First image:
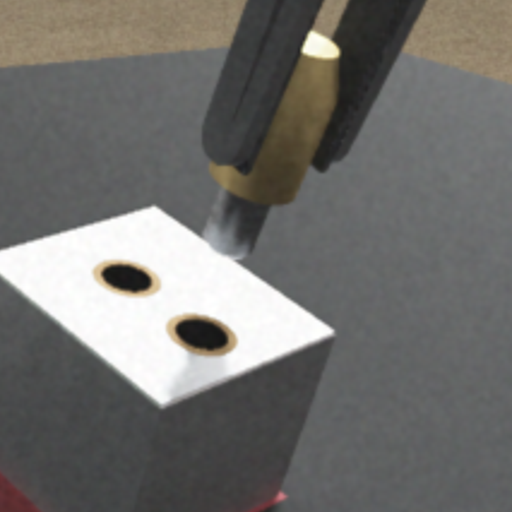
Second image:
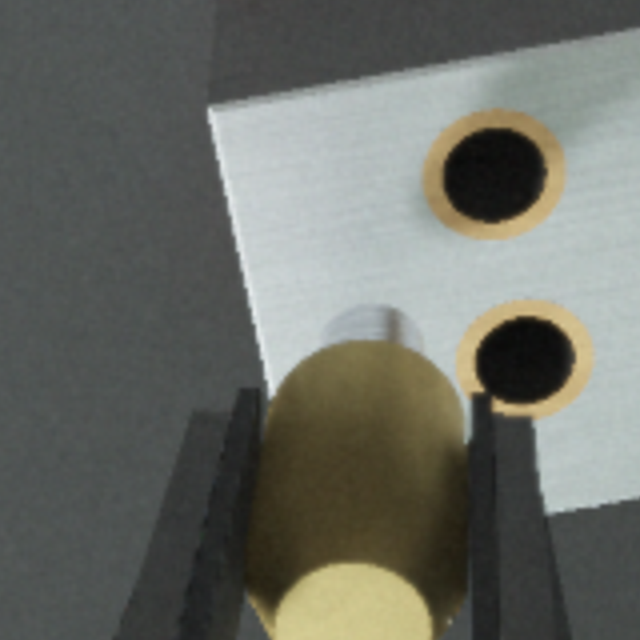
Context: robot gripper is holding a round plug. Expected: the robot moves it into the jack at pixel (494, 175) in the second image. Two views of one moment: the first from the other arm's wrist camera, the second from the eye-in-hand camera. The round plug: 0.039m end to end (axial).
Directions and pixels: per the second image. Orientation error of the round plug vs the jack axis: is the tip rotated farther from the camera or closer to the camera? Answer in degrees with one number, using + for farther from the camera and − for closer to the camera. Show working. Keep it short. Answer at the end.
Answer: If it were straight, the round plug would be seen about 31° from end-on
It's seen about 28° from end-on
Its back end leans 31 - 28 = 3° closer to the camera, so its tip points farther from the camera
Answer: 3

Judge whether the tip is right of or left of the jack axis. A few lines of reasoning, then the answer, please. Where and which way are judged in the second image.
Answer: Tip at (372, 344), jack at (494, 175)
Gap along the axis ≈ 8.2 mm
Pushed straight in, it lands at (367, 296)
Its miss has a component of 145.1 px left
Scale that way ≈ 11.23 px/mm
Offset = 145.1 / 11.23 = 12.9 mm
Answer: left

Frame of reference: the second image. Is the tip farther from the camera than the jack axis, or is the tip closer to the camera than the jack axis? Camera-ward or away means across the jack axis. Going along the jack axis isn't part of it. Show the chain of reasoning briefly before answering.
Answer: The second image: tip at (372, 344), jack at (494, 175)
The first image: tip at (225, 248), jack at (201, 334)
Let g be the gap along the axis, d the offset away from the second image's camera, and s the offset to the right in the second image
s ≈ -12.9 mm
In the second image it looks 11.4 mm out along the axis: 0.45 g + 0.89 d + 0.08 s = 11.4
In the first image it looks 15.6 mm out along the axis: 0.84 g + 0.32 d - 0.43 s = 15.6
Solving: g = 8.2 mm, d = 9.8 mm
Answer: farther
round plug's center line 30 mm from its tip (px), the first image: (287, 95)
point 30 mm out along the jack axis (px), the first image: (245, 177)
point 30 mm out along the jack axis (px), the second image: (540, 356)
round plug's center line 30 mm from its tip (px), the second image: (358, 548)
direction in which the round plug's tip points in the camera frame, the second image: [0.00, -0.27, 0.96]
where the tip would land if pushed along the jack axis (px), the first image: (214, 287)

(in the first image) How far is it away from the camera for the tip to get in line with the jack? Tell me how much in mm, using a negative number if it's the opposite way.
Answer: -16.2
